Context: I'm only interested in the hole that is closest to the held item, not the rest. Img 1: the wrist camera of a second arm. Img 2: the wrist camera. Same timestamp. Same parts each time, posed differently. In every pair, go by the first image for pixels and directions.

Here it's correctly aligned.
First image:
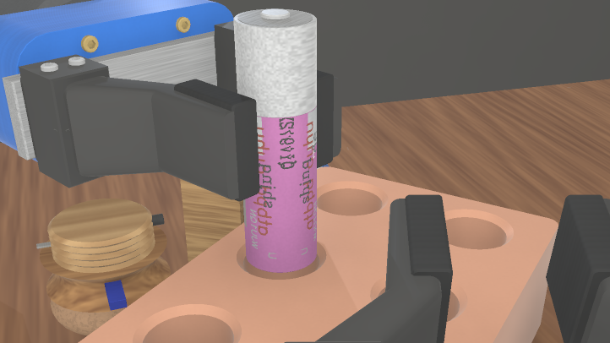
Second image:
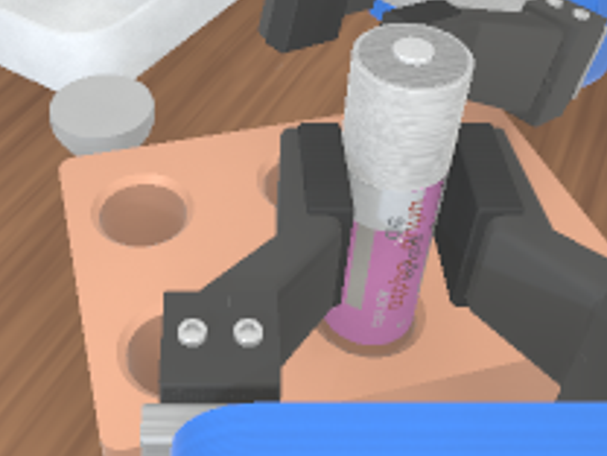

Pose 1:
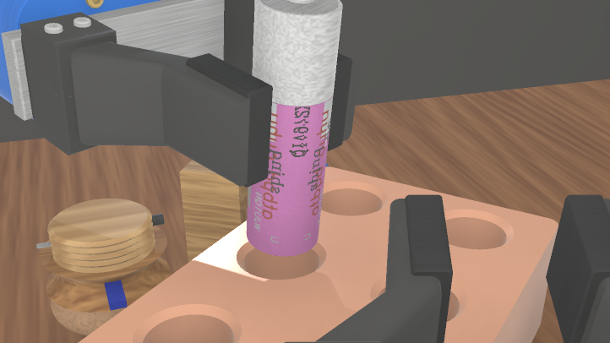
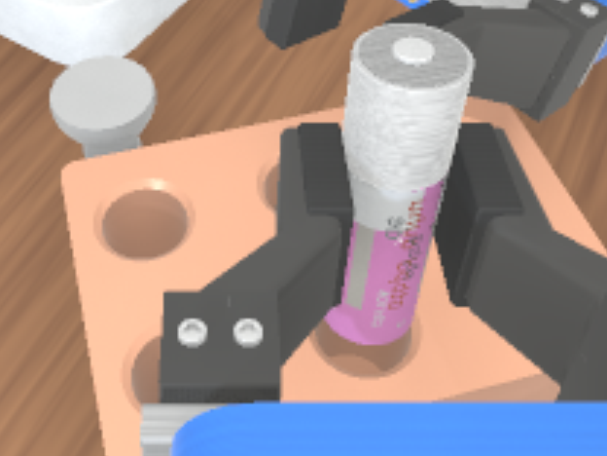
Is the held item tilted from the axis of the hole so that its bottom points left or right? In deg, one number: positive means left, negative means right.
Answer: 4.4
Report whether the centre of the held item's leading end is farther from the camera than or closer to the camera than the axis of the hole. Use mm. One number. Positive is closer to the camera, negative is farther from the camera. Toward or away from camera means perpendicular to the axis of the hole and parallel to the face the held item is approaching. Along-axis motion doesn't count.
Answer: 0.4
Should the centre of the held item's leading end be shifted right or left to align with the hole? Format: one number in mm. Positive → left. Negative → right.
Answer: 0.4
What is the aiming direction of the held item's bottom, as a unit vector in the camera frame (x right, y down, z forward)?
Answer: [-0.11, 0.81, 0.57]

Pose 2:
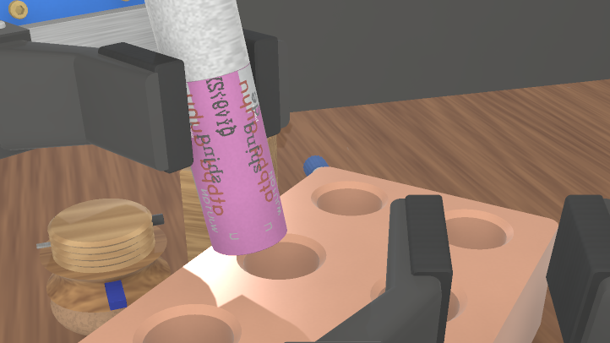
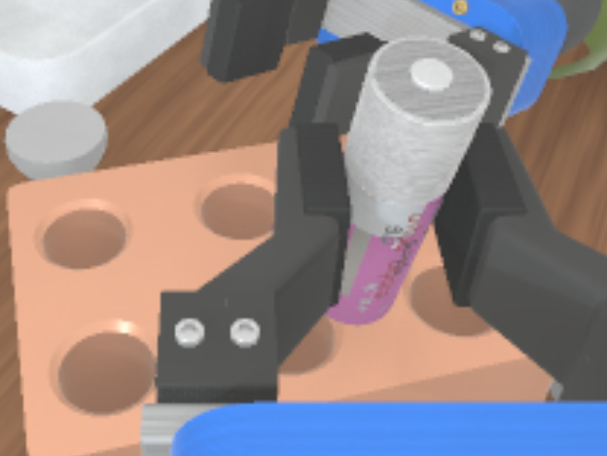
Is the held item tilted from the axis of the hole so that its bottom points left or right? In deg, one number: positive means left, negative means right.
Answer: -10.2
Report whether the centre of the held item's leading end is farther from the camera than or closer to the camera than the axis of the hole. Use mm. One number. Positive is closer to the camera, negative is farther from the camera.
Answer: 11.5
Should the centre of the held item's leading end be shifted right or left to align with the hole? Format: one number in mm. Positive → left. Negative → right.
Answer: -8.8
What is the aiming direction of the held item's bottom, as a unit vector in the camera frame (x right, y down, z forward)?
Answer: [0.16, 0.89, 0.42]

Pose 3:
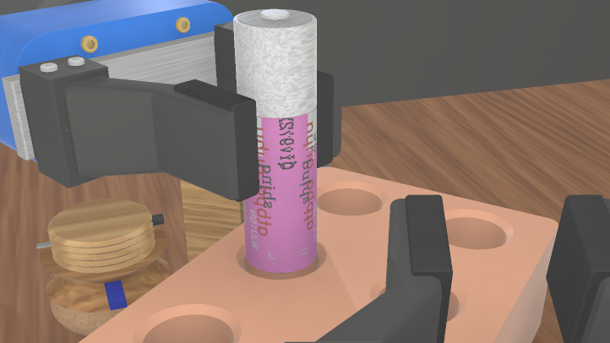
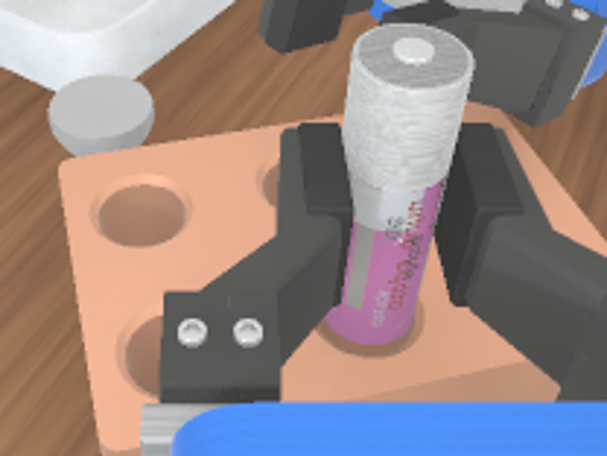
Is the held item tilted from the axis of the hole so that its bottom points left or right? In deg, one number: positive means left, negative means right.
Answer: 0.0
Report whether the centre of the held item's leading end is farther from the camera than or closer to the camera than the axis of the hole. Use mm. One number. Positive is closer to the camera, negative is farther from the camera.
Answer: 0.3
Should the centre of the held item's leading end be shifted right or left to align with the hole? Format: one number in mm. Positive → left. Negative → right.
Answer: 0.0
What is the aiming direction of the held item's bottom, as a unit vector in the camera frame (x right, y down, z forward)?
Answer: [-0.02, 0.87, 0.48]

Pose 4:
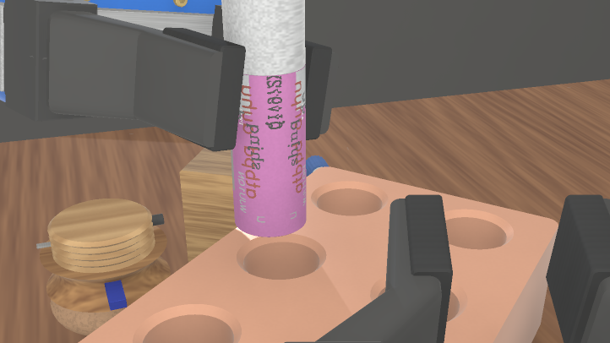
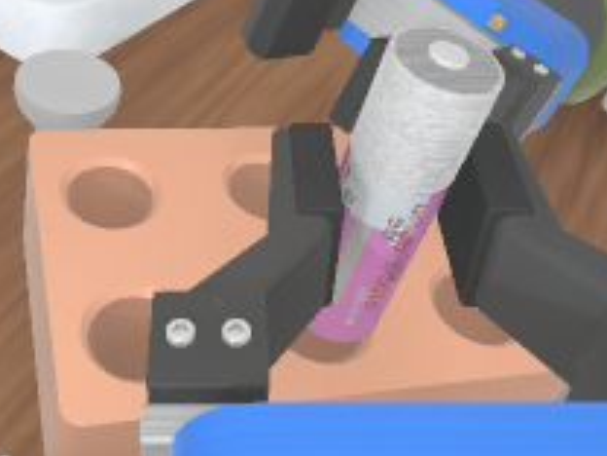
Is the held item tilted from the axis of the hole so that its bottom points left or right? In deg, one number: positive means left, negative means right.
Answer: 0.0
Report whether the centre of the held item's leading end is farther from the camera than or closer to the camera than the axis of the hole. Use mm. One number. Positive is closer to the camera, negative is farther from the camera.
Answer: -3.1
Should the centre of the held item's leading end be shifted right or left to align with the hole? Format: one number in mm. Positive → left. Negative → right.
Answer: -2.9
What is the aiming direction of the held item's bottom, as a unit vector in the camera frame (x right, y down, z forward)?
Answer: [-0.02, 0.88, 0.48]
